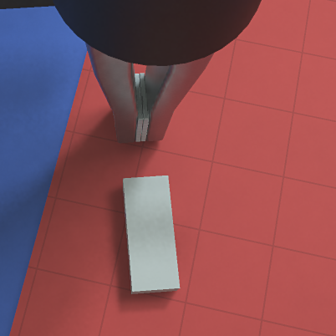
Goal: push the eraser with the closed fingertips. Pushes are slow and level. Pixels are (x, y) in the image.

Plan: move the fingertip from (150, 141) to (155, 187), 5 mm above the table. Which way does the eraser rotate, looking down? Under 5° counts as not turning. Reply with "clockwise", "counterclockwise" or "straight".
straight
